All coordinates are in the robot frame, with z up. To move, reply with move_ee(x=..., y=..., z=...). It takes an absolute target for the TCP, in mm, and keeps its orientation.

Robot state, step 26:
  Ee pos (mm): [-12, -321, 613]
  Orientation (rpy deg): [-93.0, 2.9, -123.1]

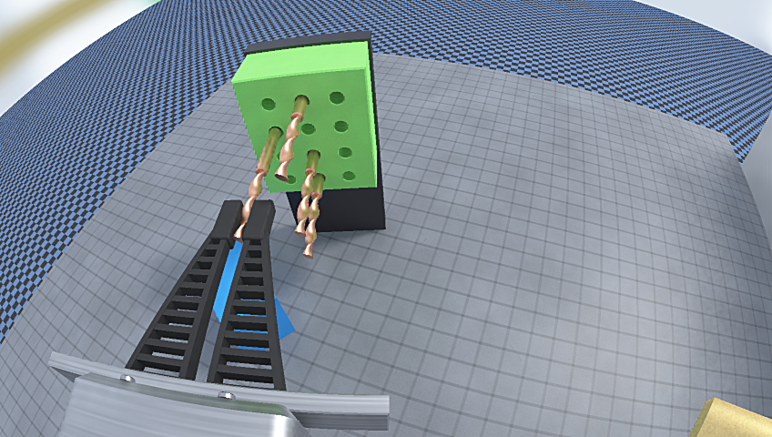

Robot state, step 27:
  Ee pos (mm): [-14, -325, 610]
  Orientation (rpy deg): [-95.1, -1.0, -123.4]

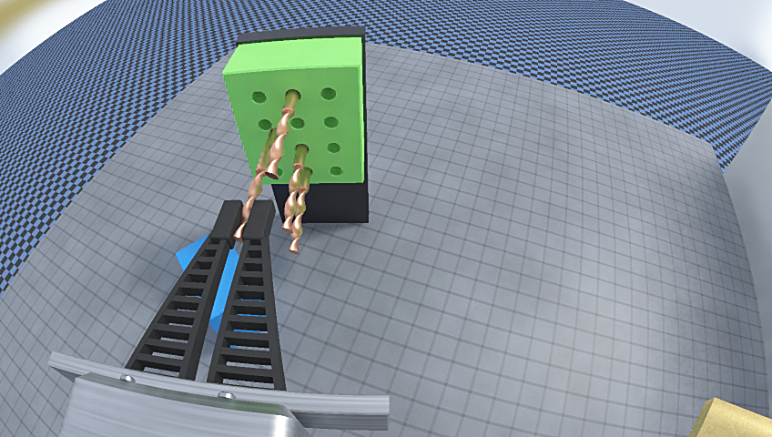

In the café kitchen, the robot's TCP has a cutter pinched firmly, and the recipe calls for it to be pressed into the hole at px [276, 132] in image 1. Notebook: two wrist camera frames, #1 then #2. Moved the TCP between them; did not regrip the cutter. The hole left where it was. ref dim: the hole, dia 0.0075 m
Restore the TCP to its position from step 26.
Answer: move_ee(x=-12, y=-321, z=613)
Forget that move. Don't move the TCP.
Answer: move_ee(x=-14, y=-325, z=610)
